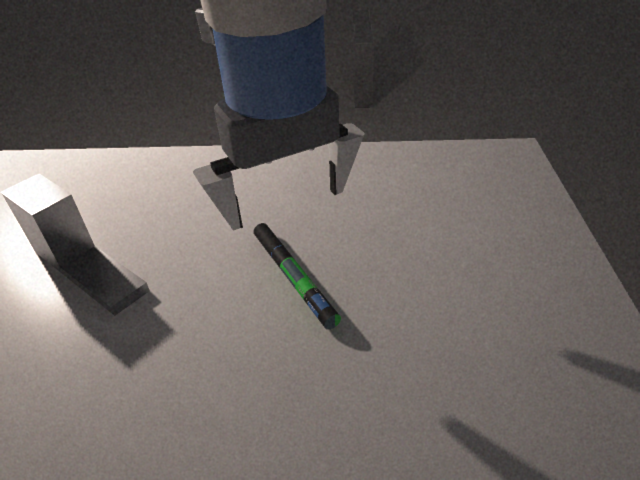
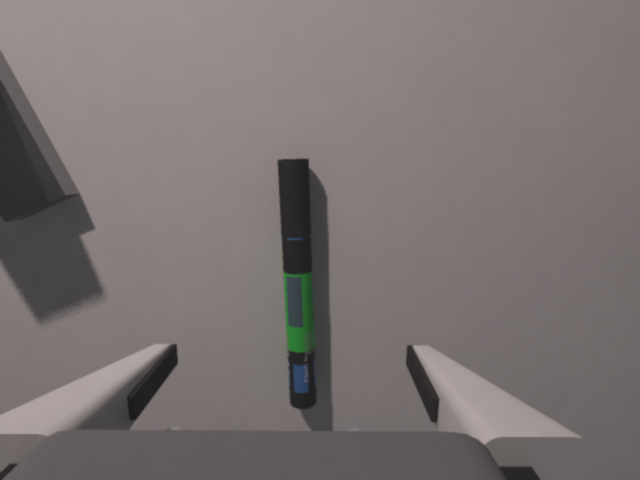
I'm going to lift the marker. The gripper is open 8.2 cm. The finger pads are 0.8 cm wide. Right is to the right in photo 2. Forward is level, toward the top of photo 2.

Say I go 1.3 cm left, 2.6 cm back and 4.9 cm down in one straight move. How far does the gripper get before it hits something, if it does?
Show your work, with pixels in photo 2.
Path of the gripper's tip: (292, 353) to (274, 350)
Height above the table: 7.8 cm to 3.0 cm
Nothing is in the way.
Answer: All the way
